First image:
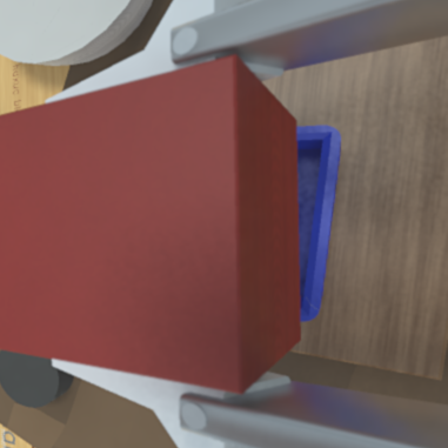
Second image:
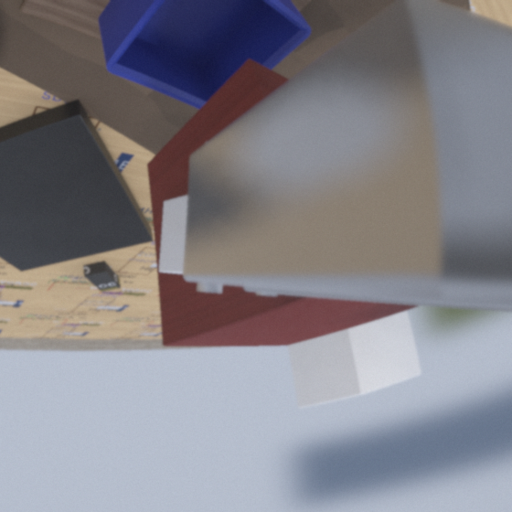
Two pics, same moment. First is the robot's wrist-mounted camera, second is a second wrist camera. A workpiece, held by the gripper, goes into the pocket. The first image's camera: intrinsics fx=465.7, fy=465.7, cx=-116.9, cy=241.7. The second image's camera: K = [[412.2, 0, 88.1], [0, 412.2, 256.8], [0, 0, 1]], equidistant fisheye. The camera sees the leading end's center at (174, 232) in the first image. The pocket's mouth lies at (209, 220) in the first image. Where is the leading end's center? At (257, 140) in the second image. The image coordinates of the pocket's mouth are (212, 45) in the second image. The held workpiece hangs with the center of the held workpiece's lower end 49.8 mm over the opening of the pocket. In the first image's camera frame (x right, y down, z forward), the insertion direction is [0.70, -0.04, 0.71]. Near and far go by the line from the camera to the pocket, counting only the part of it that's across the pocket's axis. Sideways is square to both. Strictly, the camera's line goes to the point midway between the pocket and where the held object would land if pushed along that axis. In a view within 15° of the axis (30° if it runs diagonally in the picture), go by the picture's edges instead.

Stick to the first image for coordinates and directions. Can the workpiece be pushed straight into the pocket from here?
No. Swing the workpiece's rear end 4 deg right, pivoting on its leading end. Turn it 6 deg clockwise, as seen from its rear end. Move the workpiece 3.6 mm up in the image. Then guide it straight in.
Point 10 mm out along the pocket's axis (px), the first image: (203, 220)
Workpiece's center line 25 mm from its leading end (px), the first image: (143, 231)
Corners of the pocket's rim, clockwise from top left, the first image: (133, 147), (322, 138), (301, 309), (121, 283)
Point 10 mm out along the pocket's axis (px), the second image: (219, 60)
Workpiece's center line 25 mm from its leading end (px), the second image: (273, 205)
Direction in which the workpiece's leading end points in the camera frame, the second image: [-0.02, -0.93, 0.36]
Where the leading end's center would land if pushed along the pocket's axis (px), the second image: (218, 49)
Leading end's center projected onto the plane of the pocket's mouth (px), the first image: (208, 230)

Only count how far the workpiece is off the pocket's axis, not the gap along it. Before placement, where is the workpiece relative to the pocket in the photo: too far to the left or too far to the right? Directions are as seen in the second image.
It's too far to the right.

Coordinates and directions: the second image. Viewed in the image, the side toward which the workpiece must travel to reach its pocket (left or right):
Left
